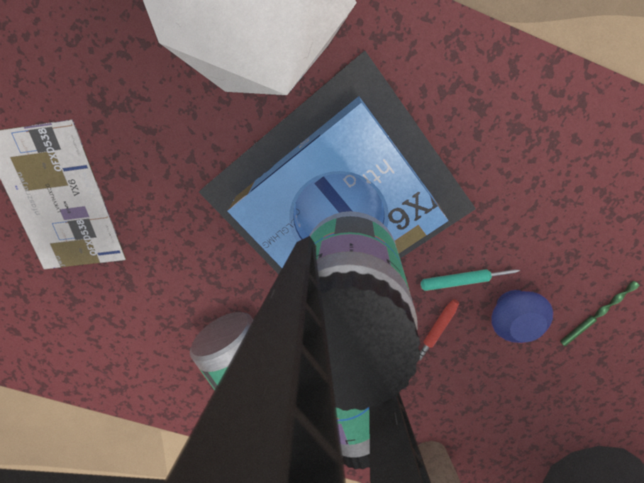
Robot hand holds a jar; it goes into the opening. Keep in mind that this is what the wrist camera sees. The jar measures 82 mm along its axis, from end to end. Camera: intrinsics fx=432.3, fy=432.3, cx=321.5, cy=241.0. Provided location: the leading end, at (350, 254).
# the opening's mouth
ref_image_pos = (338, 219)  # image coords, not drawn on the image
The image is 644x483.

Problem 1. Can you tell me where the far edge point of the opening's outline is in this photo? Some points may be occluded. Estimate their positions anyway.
(341, 259)
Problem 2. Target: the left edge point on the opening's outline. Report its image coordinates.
(293, 221)
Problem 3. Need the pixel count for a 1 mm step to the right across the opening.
1.9
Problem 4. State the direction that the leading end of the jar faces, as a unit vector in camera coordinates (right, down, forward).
[0.07, -0.31, 0.95]
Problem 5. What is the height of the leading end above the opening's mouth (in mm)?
29 mm
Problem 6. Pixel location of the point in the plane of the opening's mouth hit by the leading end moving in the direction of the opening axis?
(348, 228)
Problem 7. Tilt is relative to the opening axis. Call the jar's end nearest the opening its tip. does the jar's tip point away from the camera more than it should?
yes
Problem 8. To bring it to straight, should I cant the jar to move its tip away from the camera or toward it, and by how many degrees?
Tip toward the camera, 8.2°
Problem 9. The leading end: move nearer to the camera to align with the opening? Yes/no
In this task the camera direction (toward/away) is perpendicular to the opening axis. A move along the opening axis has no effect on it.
Yes
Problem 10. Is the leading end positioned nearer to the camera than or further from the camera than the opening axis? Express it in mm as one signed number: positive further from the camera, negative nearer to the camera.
6
